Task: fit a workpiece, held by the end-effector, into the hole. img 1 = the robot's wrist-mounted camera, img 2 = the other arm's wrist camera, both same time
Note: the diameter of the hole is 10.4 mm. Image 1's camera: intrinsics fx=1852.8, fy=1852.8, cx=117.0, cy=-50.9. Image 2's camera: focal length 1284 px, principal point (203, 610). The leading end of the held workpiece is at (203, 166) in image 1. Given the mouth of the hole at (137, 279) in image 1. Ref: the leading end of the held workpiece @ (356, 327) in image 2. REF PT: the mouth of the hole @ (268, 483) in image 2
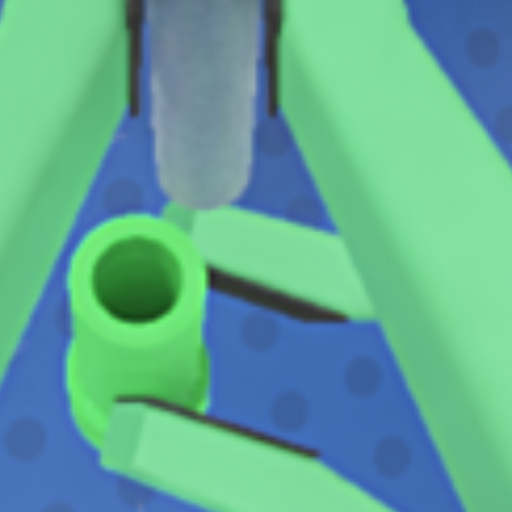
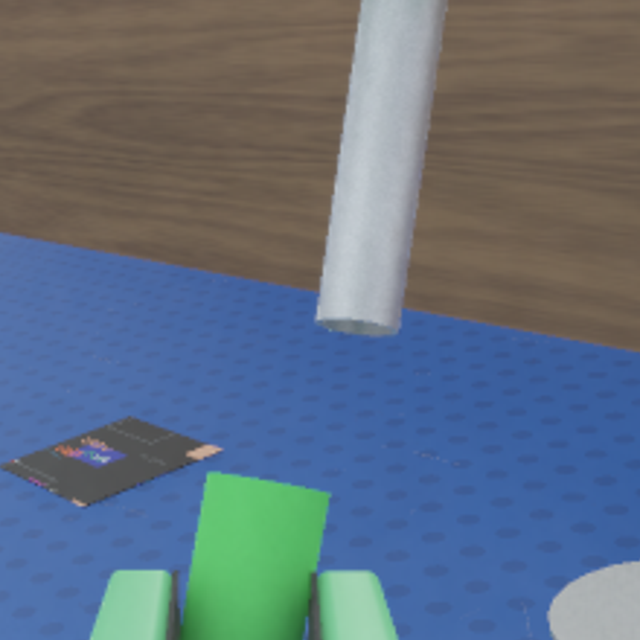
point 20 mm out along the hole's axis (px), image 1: (136, 211)
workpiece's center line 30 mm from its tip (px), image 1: (203, 41)
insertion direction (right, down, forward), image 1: [0.01, 0.50, 0.87]
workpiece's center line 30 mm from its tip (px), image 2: (394, 66)
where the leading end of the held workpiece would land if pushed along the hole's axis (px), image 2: (326, 492)
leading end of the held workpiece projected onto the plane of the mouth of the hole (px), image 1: (198, 235)
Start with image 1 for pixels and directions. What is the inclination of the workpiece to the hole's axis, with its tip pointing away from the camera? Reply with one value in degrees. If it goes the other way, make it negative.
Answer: 1.8
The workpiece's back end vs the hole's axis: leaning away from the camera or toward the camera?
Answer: toward
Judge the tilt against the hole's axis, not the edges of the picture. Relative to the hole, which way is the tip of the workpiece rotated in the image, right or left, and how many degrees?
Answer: Right, 1.5 degrees
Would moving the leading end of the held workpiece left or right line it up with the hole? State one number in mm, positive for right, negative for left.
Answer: -7
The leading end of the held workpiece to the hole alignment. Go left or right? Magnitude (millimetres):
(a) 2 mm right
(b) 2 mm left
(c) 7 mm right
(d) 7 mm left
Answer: d
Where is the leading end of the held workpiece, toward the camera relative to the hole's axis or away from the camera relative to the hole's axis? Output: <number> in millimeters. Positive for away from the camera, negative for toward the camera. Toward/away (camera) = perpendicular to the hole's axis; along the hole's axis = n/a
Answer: 5
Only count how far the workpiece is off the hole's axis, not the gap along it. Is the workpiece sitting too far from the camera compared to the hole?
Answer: Yes
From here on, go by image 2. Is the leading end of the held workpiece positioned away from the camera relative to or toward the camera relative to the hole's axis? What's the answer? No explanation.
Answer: toward
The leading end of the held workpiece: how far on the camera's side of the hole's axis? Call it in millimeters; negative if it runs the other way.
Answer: 5
